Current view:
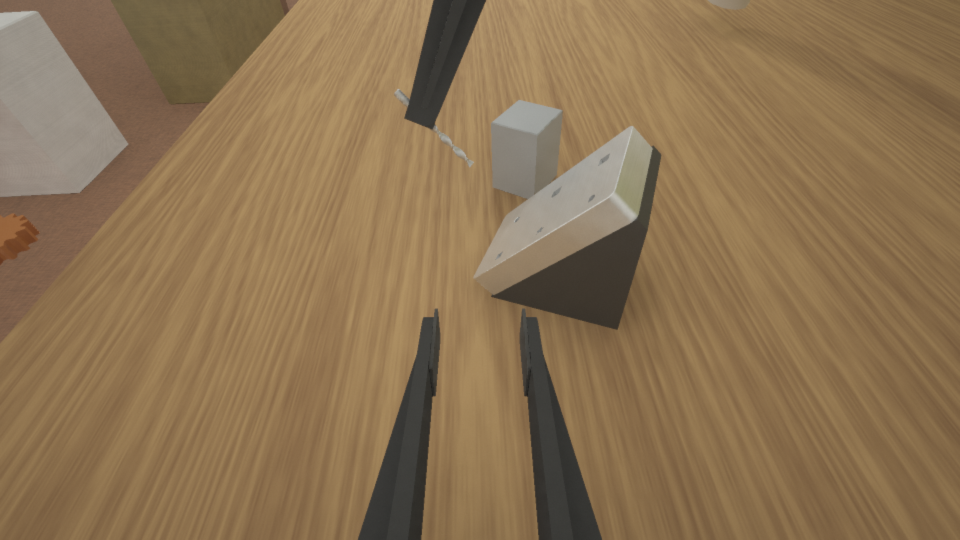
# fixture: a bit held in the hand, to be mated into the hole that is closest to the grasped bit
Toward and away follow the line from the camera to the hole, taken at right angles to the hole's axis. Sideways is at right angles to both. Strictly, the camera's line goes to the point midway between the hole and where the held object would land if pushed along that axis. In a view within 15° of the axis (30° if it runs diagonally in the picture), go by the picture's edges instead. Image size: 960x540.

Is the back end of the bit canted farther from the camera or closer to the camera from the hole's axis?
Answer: Closer
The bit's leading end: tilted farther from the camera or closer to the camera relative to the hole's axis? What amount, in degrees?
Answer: Farther, 4 deg
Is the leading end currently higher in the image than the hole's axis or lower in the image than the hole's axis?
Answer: Higher
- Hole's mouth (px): (517, 219)
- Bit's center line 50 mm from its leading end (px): (397, 92)
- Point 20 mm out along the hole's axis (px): (490, 194)
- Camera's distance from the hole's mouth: 24.5 cm
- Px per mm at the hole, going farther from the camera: 0.5
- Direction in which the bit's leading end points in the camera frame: [0.71, 0.62, 0.33]
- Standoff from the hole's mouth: 38.1 mm
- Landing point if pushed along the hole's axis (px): (522, 213)
